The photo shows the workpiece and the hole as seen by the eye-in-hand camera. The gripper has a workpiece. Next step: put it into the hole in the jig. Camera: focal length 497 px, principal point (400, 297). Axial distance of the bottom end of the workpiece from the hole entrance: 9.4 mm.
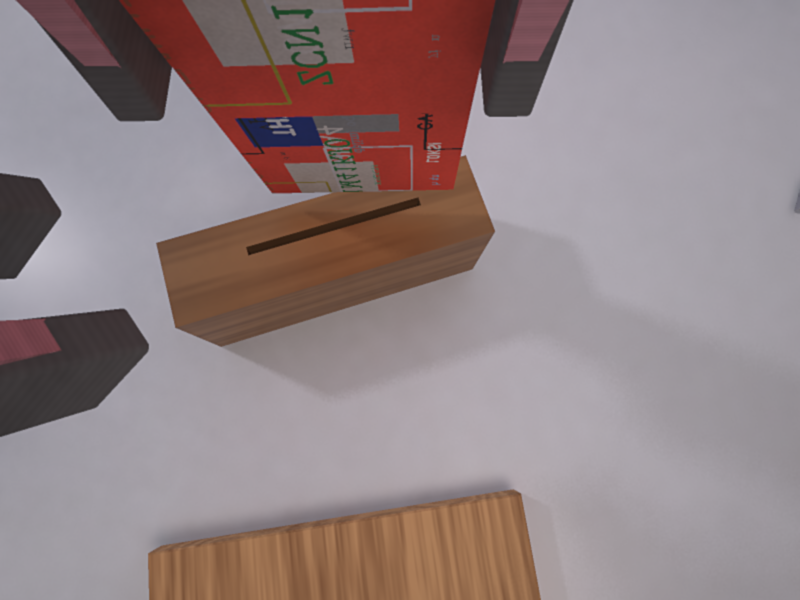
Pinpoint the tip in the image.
(362, 190)
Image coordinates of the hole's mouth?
(334, 225)
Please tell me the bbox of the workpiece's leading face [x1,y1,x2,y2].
[277, 187, 448, 193]
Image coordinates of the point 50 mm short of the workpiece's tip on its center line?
(337, 99)
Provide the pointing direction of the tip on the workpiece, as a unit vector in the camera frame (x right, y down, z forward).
[0.03, 0.15, 0.99]
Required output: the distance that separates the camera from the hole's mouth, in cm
15.8 cm
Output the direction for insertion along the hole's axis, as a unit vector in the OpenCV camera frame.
[-0.03, 0.23, 0.97]
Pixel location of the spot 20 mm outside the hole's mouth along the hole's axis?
(327, 198)
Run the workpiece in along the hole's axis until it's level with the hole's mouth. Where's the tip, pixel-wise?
(363, 203)
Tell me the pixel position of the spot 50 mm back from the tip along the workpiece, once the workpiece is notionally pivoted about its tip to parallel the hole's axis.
(351, 80)
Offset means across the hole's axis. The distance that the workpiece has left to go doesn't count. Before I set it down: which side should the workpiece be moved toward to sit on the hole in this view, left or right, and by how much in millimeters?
Left, 10.1 millimeters
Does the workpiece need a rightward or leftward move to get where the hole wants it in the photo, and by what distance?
Leftward, 10.1 mm
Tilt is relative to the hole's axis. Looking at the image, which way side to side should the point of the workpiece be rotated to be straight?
Left
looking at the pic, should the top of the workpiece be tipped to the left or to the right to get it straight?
right
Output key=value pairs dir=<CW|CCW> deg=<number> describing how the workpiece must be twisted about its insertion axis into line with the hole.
dir=CCW deg=17
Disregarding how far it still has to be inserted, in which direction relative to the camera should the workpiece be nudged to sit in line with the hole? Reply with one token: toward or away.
toward
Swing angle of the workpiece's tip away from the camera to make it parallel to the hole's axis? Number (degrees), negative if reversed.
-4
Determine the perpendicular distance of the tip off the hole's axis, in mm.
11.7 mm
